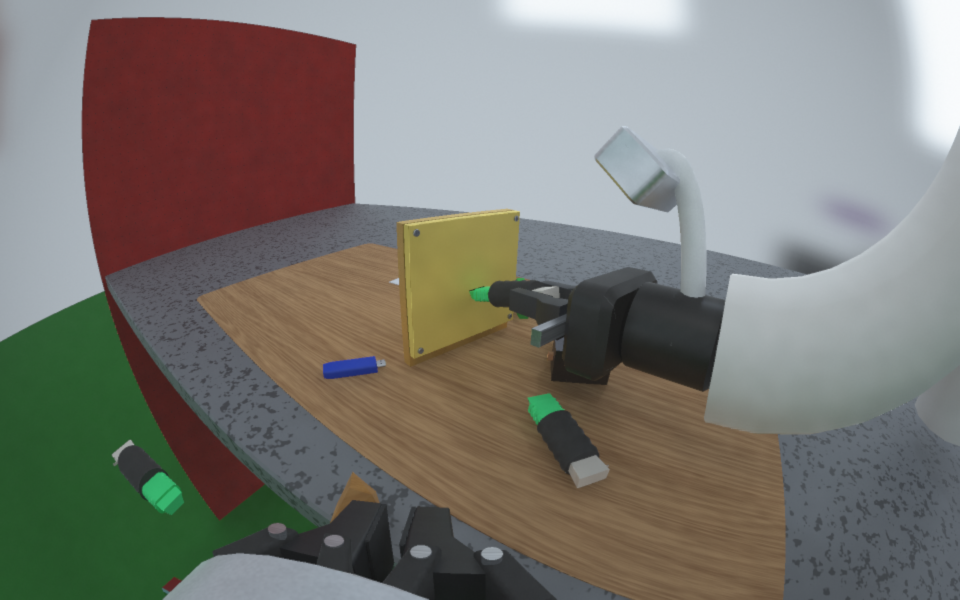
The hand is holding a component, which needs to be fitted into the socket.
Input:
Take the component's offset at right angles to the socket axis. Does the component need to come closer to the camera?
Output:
No.

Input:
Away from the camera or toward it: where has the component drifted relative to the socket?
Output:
Toward it

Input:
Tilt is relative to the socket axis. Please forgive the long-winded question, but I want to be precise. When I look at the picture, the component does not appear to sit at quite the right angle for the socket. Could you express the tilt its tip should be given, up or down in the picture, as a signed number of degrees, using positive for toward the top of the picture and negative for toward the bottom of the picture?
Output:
+16°

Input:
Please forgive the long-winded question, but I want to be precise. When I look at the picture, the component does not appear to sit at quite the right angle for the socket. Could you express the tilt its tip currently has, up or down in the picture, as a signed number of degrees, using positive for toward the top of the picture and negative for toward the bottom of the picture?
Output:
-16°

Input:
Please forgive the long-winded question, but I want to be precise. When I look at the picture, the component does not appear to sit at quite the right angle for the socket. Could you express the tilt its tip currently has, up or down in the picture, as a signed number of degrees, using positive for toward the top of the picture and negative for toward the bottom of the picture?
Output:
-16°

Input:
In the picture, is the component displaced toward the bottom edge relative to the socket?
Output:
Yes

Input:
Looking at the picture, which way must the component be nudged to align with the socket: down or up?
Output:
Up

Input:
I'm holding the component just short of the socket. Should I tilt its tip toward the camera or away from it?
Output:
Toward the camera.

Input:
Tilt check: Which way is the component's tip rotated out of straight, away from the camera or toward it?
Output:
The tip is rotated 6° away from the camera.
